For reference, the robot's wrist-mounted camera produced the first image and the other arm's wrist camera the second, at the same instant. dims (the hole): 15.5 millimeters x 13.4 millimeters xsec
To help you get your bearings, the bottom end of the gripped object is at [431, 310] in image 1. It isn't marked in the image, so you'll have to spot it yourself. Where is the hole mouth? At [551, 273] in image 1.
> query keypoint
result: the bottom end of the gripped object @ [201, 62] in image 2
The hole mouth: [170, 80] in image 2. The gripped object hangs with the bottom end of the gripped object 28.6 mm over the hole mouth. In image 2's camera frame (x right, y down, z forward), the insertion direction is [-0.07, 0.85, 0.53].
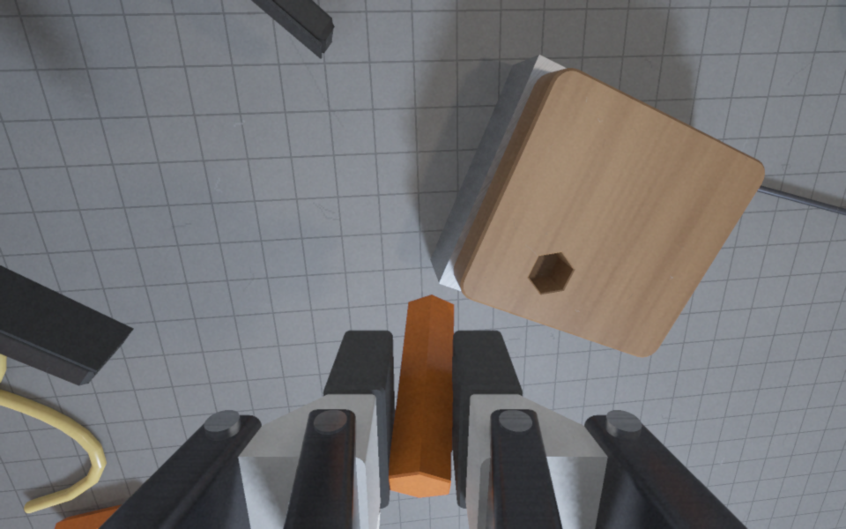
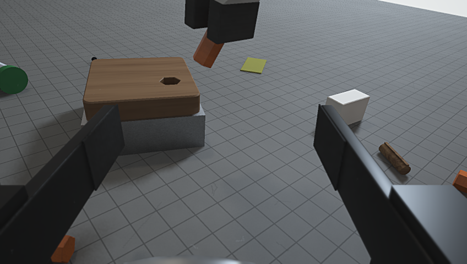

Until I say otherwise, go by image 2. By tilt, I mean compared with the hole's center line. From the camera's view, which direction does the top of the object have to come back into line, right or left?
Left

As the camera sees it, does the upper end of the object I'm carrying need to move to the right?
No

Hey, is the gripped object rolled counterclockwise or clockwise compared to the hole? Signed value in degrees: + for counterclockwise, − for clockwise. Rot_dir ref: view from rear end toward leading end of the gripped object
22

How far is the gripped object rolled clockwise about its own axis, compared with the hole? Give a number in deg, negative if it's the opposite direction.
-22

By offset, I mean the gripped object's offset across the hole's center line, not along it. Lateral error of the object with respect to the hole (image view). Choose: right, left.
Right

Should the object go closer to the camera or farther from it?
Farther

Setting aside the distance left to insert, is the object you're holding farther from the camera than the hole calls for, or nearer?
Nearer

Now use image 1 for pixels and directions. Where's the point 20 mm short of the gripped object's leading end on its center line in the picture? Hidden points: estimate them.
[426, 380]

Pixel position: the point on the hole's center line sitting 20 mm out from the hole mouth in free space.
[578, 297]

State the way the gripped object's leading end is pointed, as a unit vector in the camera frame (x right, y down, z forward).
[0.07, -0.70, 0.71]

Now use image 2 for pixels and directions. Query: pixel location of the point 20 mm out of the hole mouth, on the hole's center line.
[169, 54]

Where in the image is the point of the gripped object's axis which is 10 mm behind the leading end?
[209, 48]

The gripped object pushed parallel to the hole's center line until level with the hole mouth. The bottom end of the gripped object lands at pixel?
[200, 104]

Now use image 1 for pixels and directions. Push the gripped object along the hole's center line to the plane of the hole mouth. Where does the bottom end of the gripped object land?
[420, 272]

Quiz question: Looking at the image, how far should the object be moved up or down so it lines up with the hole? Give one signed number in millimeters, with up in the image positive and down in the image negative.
-2.1 mm

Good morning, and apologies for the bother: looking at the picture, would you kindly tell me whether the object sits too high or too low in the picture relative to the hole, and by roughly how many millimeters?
Too high, by 2.1 mm

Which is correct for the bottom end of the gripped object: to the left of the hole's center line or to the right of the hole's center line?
left
